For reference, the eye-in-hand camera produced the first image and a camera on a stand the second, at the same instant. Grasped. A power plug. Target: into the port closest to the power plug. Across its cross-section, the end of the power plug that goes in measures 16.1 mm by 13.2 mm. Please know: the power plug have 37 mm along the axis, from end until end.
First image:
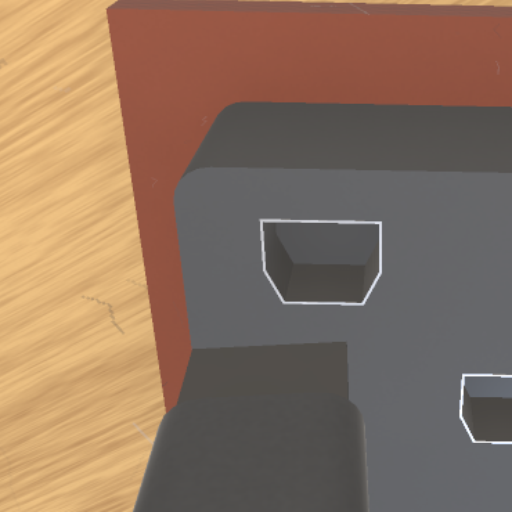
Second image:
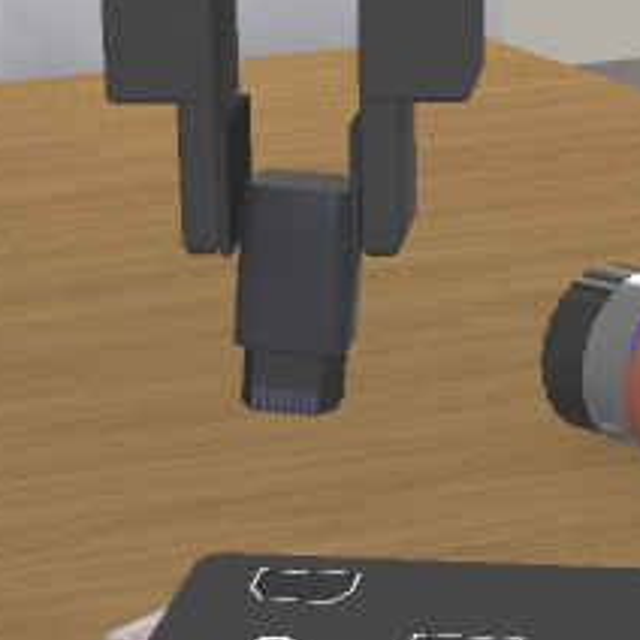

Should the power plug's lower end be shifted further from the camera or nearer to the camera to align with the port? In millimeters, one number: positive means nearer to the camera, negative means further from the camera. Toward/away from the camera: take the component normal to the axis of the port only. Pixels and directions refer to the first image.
-2.6
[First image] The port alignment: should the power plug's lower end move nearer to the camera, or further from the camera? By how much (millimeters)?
further, 2.6 mm
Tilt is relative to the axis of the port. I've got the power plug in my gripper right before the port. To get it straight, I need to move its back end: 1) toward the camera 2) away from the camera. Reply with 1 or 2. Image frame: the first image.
2
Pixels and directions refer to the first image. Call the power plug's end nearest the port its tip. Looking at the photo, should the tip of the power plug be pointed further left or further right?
It should be pointed further right.
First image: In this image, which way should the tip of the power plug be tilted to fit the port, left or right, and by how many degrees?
Right, 4 degrees
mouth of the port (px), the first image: (322, 263)
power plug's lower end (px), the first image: (274, 394)
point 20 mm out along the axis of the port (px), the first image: (306, 351)
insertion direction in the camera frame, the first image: [0.00, -0.44, 0.90]
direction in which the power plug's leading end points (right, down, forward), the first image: [-0.08, -0.39, 0.92]
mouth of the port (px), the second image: (303, 586)
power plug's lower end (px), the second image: (290, 403)
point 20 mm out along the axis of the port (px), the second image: (301, 473)
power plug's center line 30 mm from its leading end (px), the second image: (302, 224)
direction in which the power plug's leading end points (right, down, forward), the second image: [-0.04, 0.93, 0.35]
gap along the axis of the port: 31.1 mm
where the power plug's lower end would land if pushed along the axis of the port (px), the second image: (293, 579)
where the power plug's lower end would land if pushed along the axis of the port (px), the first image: (306, 245)
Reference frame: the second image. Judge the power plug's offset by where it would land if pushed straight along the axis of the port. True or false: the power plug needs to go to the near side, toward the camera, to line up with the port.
True
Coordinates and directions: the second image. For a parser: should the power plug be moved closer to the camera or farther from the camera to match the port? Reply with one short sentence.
It should be moved closer to the camera.
